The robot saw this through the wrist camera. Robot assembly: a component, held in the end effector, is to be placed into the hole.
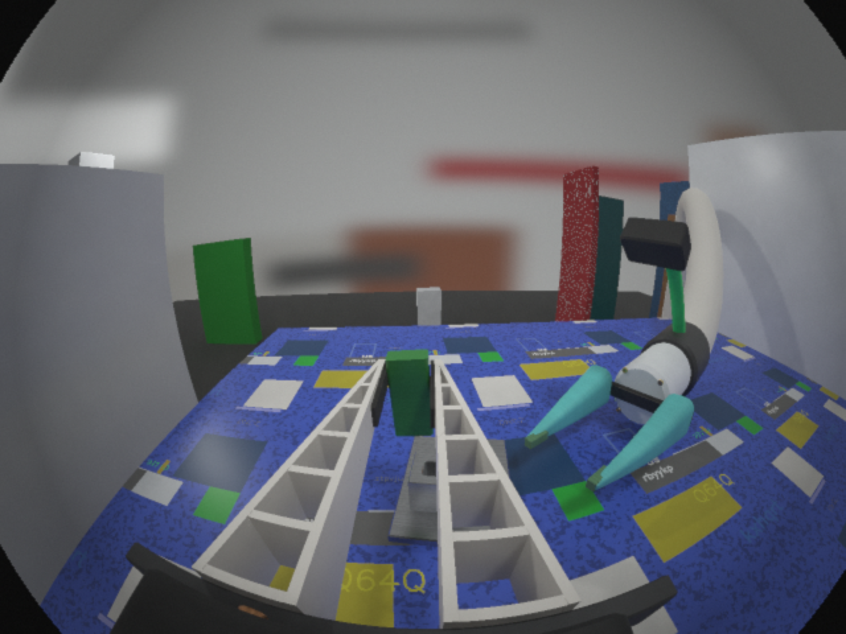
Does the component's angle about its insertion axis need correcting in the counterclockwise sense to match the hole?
No.

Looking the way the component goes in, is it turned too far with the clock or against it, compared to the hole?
Against it

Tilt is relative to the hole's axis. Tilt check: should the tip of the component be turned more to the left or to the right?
left

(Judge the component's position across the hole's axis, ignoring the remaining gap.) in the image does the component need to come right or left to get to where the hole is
right

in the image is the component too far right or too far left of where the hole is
too far left

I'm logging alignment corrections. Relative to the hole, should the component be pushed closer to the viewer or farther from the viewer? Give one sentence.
It should be pushed closer to the viewer.

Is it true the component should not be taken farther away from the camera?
Yes

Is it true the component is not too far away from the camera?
No
